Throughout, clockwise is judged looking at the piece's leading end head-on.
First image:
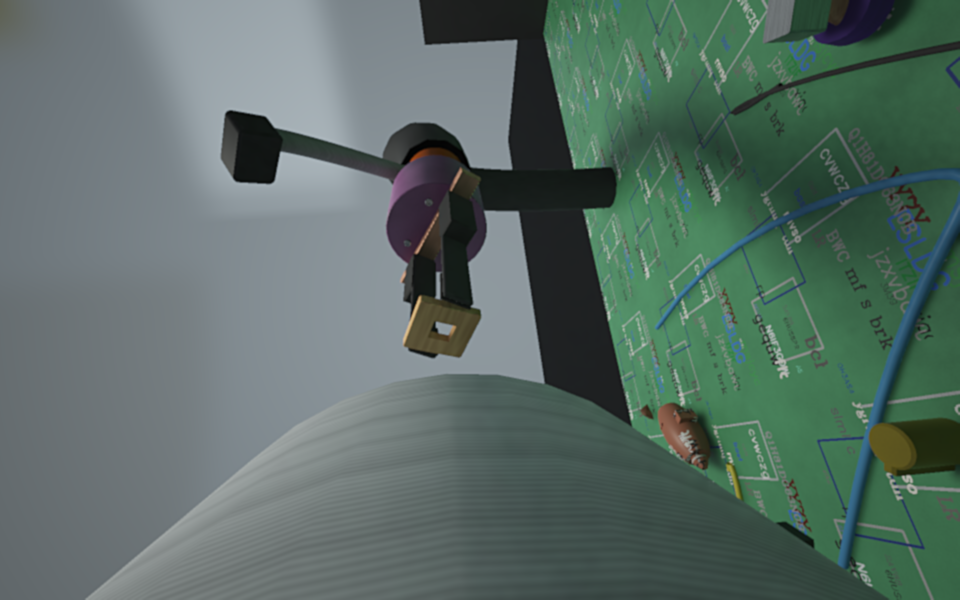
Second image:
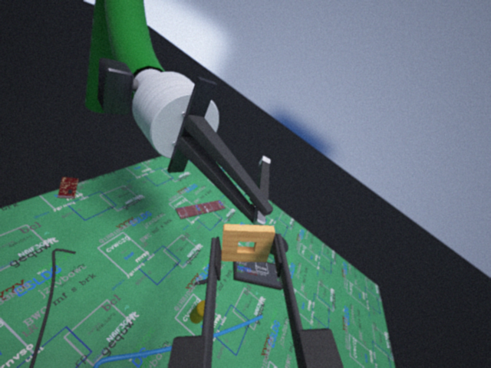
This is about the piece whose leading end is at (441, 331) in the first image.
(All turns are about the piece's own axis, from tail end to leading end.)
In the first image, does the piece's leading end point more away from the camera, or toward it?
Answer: Toward
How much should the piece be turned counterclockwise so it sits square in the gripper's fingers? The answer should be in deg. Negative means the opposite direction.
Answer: -8.3
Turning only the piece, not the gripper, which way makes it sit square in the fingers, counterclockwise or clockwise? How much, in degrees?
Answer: Clockwise, 8.3 degrees
